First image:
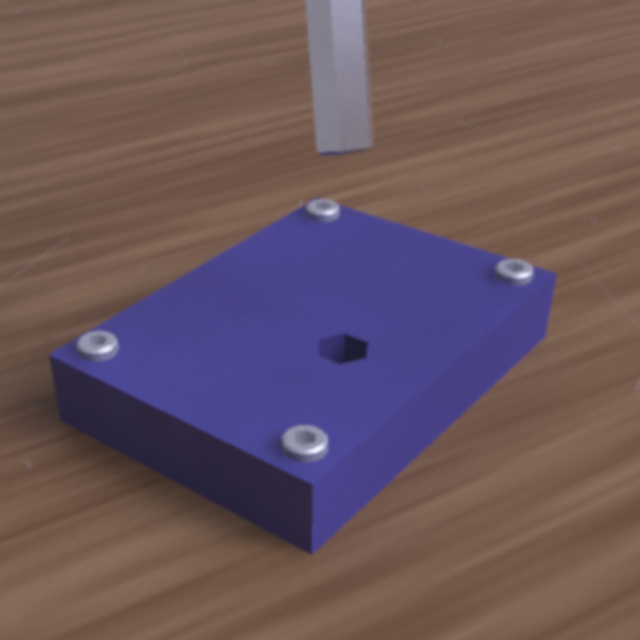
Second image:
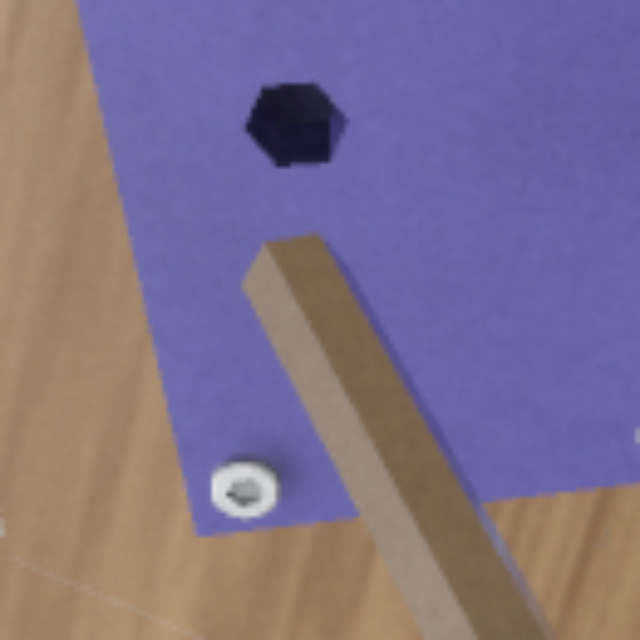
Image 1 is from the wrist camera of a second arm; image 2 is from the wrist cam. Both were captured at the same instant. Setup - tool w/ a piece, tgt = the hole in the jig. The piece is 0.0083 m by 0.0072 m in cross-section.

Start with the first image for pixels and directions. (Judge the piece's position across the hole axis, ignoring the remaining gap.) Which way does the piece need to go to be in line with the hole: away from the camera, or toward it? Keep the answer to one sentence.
It needs to go away from the camera.
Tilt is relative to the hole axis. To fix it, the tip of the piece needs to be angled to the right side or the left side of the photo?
It needs to be angled to the left side.
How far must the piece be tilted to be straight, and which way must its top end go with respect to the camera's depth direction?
18 degrees, top end toward the camera
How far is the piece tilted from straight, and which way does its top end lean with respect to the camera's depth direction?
18 degrees, top end away from the camera
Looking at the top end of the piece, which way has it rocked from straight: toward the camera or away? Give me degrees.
Away from the camera, 18°
